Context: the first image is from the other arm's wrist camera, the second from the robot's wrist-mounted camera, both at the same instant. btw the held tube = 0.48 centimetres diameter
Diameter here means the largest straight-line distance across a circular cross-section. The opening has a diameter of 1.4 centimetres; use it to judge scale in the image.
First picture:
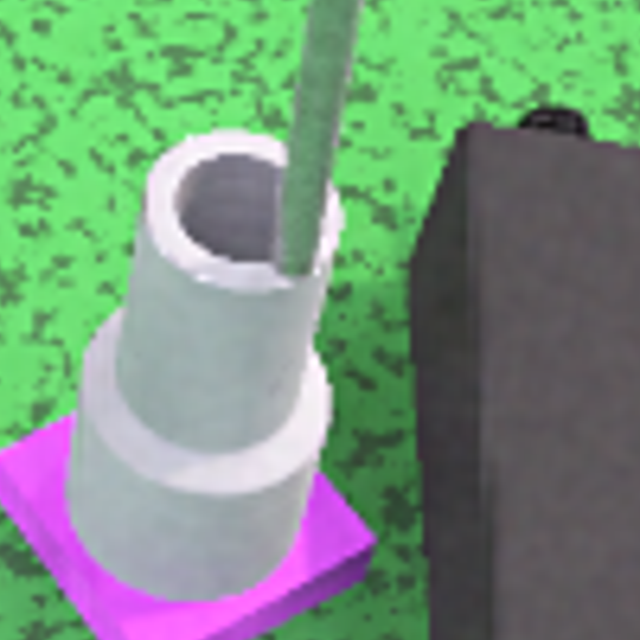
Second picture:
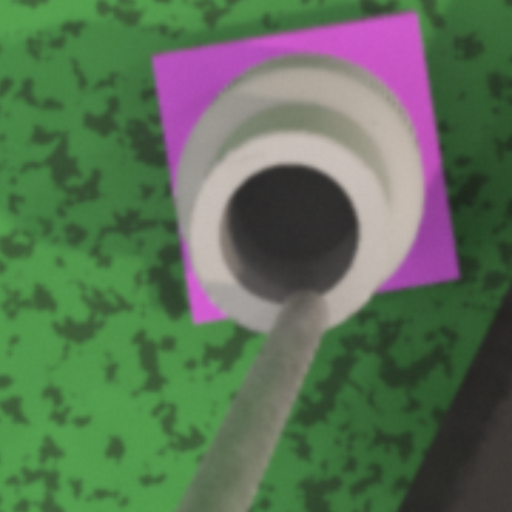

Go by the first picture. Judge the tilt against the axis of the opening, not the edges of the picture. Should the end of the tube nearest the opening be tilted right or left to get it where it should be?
left
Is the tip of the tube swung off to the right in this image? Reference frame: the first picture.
Yes.
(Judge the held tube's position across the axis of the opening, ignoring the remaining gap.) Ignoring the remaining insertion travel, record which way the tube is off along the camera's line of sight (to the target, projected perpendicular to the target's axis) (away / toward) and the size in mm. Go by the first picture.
Toward, 5 mm
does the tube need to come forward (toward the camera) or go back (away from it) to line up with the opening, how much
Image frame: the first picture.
back, 5 mm
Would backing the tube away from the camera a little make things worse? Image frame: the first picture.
No
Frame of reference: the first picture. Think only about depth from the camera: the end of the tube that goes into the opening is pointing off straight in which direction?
Away from the camera
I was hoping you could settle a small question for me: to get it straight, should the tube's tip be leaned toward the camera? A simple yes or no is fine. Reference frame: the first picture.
Yes
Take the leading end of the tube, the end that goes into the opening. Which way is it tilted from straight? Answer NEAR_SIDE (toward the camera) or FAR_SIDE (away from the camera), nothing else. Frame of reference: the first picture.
FAR_SIDE
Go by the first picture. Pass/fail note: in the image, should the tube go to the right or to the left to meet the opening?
To the left
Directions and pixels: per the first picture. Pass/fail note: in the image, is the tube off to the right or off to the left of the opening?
Off to the right
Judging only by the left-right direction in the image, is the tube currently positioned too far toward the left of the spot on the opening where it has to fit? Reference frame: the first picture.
No
